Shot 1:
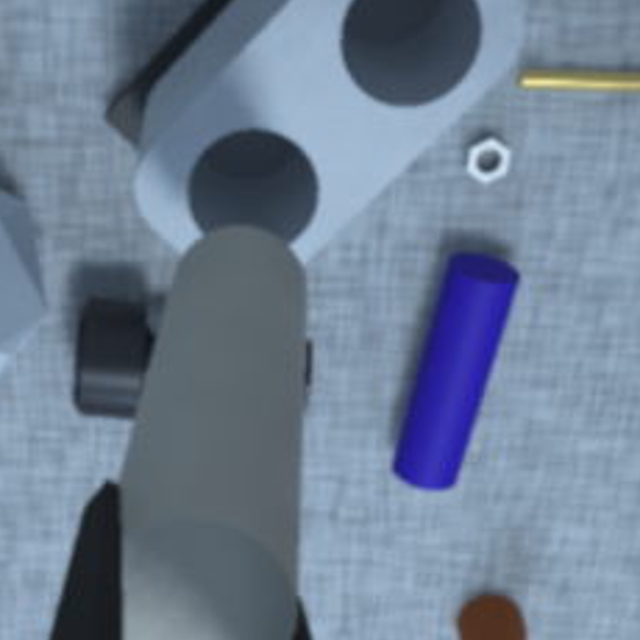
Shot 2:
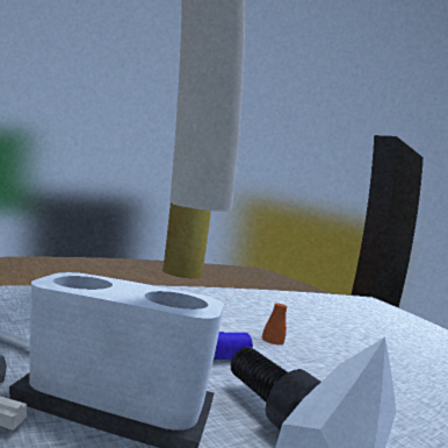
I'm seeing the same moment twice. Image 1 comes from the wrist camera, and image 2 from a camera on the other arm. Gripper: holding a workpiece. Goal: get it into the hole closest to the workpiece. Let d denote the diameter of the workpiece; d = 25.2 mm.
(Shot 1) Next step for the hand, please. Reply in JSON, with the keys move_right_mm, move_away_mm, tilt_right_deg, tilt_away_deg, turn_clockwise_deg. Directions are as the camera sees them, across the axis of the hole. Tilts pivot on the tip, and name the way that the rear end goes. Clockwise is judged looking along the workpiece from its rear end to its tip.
{"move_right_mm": 3.4, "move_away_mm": -3.5, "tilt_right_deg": 4, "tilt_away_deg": 3, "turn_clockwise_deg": 0}
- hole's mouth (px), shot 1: (253, 194)
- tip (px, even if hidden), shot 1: (240, 289)
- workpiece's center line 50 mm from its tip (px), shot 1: (222, 405)
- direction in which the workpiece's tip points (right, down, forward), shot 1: [0.08, -0.51, 0.86]
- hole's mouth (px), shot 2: (176, 299)
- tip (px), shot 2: (200, 207)
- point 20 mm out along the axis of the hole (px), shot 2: (182, 253)
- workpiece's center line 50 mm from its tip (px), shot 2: (210, 87)
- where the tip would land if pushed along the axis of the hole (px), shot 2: (187, 301)
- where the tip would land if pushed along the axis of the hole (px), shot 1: (237, 211)
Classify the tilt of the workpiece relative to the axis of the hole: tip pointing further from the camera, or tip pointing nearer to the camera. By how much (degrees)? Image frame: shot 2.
further, 5°
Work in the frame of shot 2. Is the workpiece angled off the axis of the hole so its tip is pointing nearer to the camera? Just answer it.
no
